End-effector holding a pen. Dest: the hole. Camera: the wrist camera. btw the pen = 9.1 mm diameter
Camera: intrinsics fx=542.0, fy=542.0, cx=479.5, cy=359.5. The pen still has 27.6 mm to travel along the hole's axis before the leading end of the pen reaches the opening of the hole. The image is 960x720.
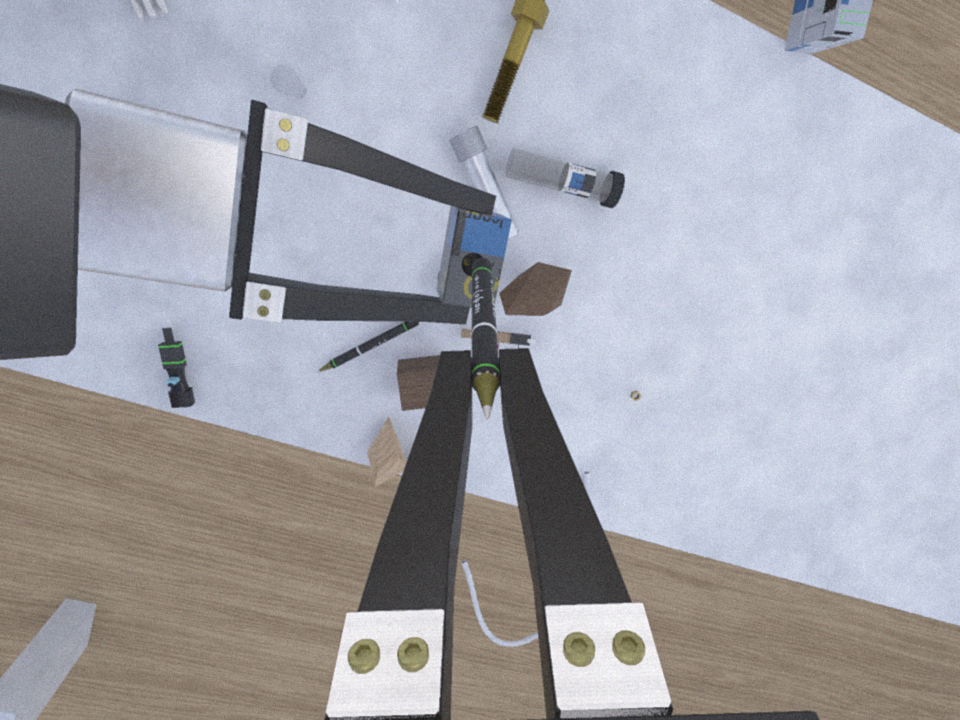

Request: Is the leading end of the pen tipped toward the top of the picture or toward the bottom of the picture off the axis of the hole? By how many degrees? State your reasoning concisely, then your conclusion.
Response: Leading end at [481, 266]
50 mm back along its center line: [483, 317]
If it were straight, that would be at [503, 289]
The difference has a component of 28.0 px toward the bottom of the picture
At about 2.59 px/mm, that's 28.0 / 2.59 = 10.8 mm
Its rear end leans asin(10.8 / 50) = 12° that way, so its leading end points toward the top of the picture
=> up, 12 deg
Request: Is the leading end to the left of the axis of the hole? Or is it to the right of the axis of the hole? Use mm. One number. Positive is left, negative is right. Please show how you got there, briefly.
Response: Leading end at [481, 266], hole at [473, 264]
Gap along the axis ≈ 27.6 mm
Pushed straight in, it lands at [472, 256]
Its miss has a component of 0.1 px left
Scale that way ≈ 1.95 px/mm
Offset = 0.1 / 1.95 = 0.1 mm
=> 0.1
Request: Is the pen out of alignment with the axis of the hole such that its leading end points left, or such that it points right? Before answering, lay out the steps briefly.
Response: Leading end at [481, 266]
50 mm back along its center line: [483, 317]
If it were straight, that would be at [503, 289]
The difference has a component of 18.7 px left
At about 2.61 px/mm, that's 18.7 / 2.61 = 7.2 mm
Its rear end leans asin(7.2 / 50) = 8° that way, so its leading end points right
=> right
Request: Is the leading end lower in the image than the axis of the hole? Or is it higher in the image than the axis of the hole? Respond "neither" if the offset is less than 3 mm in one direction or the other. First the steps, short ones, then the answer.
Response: Leading end at [481, 266], hole at [473, 264]
Gap along the axis ≈ 27.6 mm
Pushed straight in, it lands at [472, 256]
Its miss has a component of 8.1 px toward the top of the picture
Scale that way ≈ 1.98 px/mm
Offset = 8.1 / 1.98 = 4.1 mm
=> higher
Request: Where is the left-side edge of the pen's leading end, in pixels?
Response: [474, 265]
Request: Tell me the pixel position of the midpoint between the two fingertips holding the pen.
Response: [485, 366]
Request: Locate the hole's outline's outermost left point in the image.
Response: [461, 264]
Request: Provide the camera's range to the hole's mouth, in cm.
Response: 28.0 cm
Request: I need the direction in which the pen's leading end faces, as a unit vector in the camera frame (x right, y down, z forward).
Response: [-0.01, -0.54, 0.84]
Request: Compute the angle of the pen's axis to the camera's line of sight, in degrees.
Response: 23 deg
